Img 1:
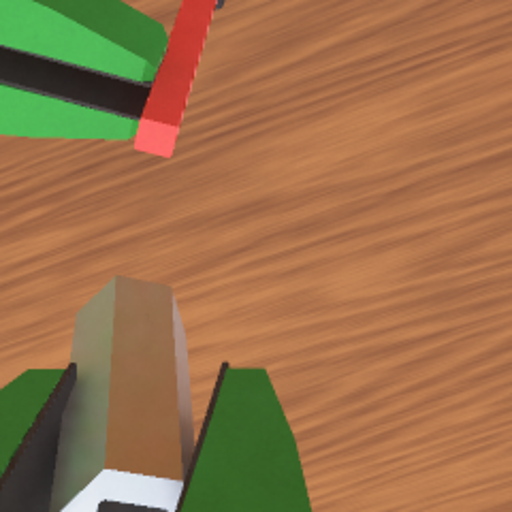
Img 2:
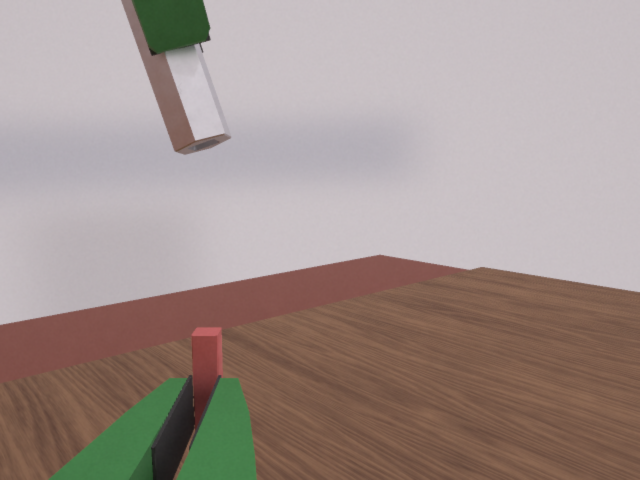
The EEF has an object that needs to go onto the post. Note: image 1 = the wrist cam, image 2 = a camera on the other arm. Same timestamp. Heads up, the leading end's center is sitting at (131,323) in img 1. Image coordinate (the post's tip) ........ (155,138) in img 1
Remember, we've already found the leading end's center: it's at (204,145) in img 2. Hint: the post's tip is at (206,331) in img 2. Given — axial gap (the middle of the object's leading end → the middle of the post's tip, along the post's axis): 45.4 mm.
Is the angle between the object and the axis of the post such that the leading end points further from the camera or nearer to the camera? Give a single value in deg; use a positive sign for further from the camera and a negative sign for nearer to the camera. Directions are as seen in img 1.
+19
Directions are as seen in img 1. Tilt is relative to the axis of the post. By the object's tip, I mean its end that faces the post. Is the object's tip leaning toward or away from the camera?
It's leaning away from the camera.
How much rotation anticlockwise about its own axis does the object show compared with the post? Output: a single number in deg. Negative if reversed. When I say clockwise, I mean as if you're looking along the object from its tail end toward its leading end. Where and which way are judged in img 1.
-2
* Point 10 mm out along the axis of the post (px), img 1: (145,171)
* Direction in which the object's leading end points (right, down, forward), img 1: [-0.20, -0.22, 0.96]
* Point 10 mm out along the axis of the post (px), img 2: (205,292)
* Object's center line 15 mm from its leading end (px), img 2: (183,85)
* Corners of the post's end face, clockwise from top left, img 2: (196,327), (221,327), (217,335), (190,335)
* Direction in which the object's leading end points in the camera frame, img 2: [0.33, 0.94, 0.04]
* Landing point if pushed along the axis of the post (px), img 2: (210,325)
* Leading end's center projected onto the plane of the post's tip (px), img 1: (182,144)
